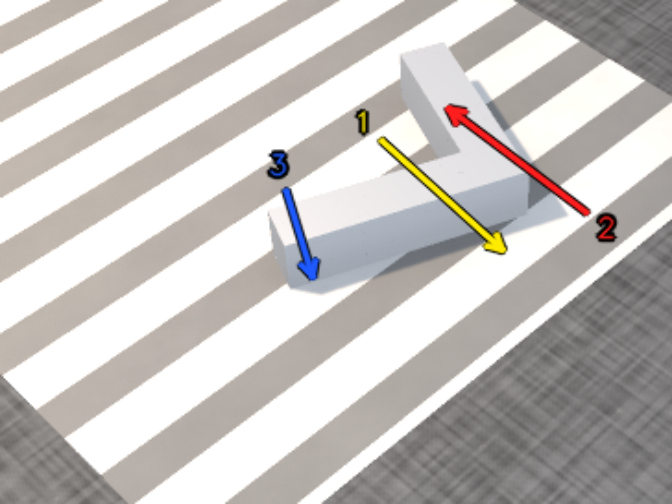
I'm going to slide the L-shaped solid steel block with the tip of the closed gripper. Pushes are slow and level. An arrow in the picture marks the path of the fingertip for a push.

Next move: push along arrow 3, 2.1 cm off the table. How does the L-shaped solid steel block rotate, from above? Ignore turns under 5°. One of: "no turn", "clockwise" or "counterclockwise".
counterclockwise
